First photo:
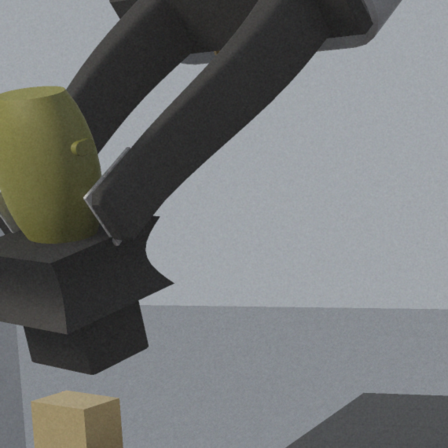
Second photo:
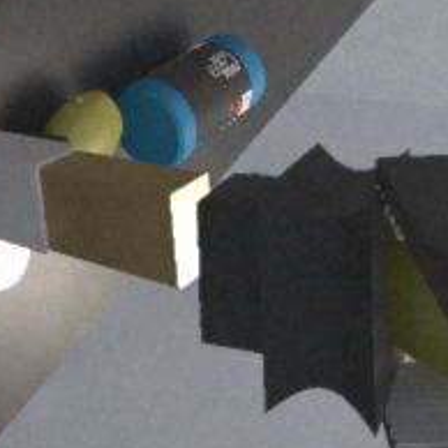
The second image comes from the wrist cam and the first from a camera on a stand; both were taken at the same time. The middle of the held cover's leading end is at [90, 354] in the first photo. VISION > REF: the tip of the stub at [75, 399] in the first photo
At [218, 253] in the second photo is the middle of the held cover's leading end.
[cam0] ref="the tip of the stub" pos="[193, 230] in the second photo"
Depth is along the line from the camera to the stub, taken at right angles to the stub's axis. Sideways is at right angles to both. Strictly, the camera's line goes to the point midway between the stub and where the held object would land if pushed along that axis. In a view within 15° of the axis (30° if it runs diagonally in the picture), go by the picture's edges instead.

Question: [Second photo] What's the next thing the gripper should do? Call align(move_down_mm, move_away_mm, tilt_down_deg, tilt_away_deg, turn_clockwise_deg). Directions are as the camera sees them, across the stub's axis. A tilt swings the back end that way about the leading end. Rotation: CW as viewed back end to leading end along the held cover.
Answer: align(-3.3, 5.6, 6, -9, -6)
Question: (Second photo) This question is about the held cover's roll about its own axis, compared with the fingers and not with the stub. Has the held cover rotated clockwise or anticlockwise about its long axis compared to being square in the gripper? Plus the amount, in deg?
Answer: Clockwise, 6°
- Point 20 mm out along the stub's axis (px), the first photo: [69, 326]
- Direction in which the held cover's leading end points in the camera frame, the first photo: [0.17, 0.95, 0.25]
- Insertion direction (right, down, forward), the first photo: [0.06, 0.99, 0.09]
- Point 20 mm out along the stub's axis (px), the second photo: [274, 249]
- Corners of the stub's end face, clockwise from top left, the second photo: [171, 195], [207, 173], [214, 261], [179, 289]
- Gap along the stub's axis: 11 mm
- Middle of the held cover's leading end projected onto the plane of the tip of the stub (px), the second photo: [175, 242]
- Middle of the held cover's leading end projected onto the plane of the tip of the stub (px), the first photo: [93, 394]
